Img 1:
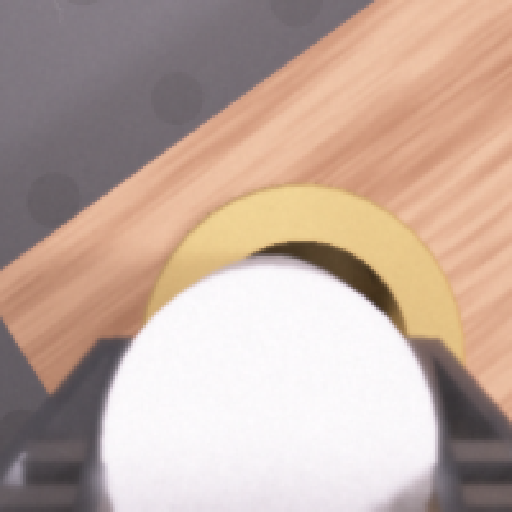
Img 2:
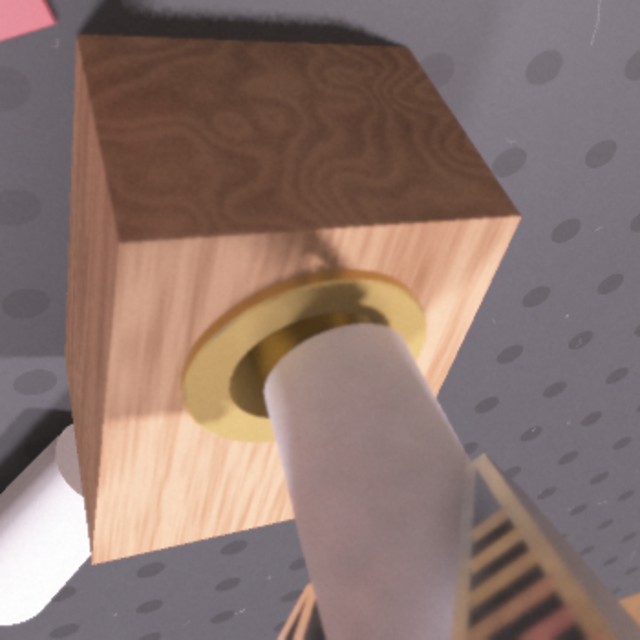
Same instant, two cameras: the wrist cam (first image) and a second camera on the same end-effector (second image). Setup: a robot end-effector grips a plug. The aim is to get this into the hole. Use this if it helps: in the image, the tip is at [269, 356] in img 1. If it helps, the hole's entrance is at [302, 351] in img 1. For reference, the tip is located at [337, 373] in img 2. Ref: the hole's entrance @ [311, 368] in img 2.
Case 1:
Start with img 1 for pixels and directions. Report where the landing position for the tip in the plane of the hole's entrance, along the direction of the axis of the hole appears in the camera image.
[269, 351]
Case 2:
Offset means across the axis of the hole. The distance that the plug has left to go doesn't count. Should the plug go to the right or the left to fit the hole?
It should go to the right.
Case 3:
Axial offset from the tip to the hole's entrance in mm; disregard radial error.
3.8 mm
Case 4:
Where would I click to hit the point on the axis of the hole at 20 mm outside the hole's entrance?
[307, 380]
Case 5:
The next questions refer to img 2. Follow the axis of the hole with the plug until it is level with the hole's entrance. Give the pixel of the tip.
[329, 353]
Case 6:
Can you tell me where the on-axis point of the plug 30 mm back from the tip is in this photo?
[412, 564]
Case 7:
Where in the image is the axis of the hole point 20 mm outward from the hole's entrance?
[354, 484]
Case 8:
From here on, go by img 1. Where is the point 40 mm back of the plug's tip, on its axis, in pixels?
[269, 429]
